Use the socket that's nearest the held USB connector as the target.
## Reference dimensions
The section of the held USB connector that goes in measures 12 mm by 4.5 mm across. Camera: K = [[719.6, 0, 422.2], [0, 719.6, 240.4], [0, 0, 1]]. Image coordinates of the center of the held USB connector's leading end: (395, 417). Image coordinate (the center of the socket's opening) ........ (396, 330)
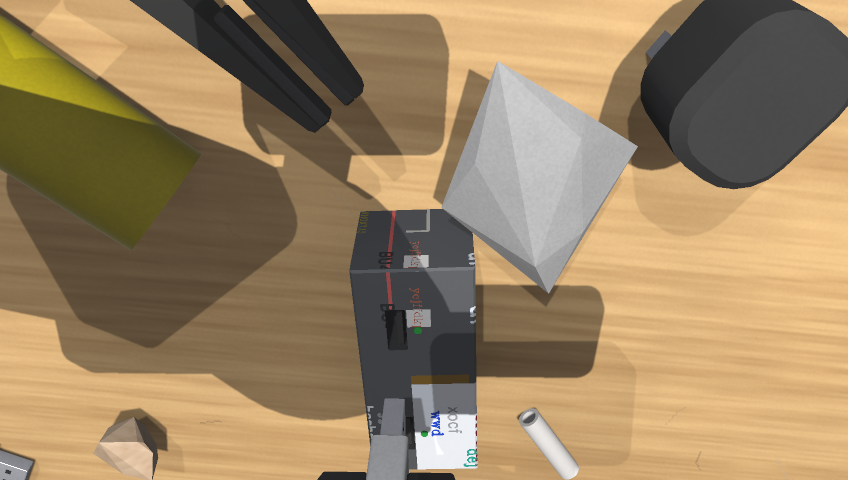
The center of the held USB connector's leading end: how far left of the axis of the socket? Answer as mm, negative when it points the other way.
-1.2
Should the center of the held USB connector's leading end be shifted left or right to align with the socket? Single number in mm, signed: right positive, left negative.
-1.2
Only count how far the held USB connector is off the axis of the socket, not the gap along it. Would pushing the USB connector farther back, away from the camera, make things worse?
Yes
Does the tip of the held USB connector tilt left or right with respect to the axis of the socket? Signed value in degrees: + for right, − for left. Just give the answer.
1
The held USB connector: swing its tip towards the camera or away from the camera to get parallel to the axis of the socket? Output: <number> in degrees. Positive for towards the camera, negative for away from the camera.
0
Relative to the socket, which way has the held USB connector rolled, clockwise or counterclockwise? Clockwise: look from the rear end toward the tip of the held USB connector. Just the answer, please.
clockwise
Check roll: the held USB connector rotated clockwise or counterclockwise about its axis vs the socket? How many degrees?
clockwise, 3°
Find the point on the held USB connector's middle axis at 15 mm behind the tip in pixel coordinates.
(389, 471)
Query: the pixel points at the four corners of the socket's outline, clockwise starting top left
(384, 310), (405, 309), (408, 349), (388, 350)
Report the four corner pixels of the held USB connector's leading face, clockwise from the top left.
(384, 397), (404, 398), (405, 437), (386, 436)
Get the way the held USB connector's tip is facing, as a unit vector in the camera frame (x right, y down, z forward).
[0.04, -0.52, 0.85]
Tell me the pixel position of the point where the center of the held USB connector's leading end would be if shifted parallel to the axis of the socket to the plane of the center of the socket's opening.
(399, 351)
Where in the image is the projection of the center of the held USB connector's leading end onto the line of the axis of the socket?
(391, 395)
